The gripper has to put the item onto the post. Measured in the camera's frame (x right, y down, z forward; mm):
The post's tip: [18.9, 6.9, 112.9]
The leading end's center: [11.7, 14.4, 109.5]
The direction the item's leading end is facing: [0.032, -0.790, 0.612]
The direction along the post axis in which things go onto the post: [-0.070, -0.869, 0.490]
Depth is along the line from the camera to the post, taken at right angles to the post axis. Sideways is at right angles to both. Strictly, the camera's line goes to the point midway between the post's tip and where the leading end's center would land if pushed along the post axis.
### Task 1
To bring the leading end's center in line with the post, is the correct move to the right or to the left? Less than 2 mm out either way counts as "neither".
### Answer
Right
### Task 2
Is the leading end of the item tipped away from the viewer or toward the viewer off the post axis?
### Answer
Away
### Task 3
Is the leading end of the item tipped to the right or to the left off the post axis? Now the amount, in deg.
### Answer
4° right
